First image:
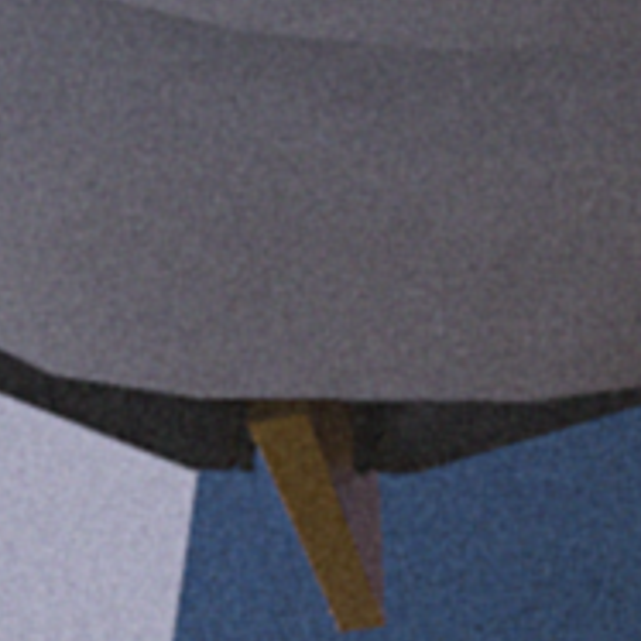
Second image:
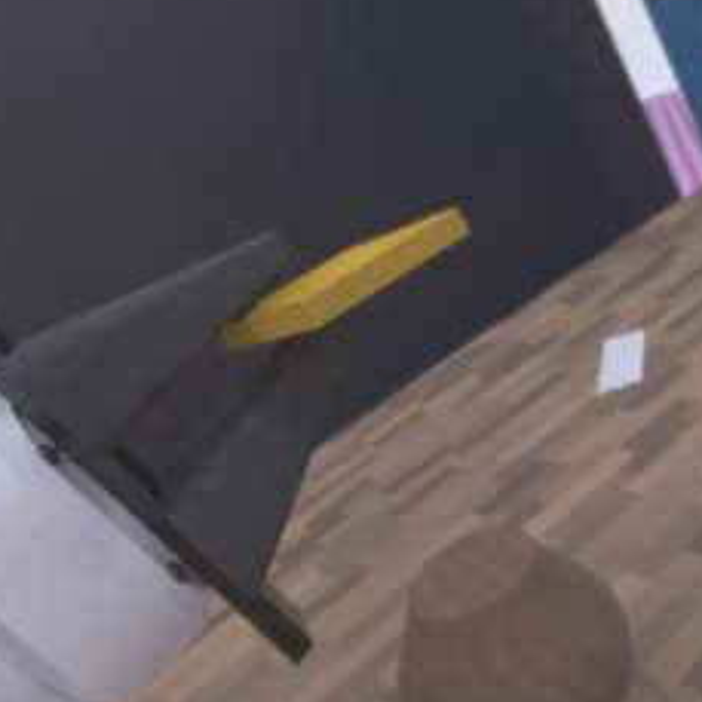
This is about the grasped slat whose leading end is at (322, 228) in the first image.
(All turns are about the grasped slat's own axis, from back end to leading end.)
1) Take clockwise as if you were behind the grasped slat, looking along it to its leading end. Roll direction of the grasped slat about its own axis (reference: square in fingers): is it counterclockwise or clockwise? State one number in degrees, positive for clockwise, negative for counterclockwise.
-17.2
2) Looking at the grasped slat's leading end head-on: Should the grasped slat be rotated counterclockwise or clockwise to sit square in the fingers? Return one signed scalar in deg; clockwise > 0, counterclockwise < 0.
-17.2
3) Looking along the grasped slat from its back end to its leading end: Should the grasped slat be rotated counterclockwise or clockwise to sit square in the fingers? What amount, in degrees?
17.2° clockwise
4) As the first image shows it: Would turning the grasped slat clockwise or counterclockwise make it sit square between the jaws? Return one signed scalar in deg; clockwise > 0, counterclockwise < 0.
17.2
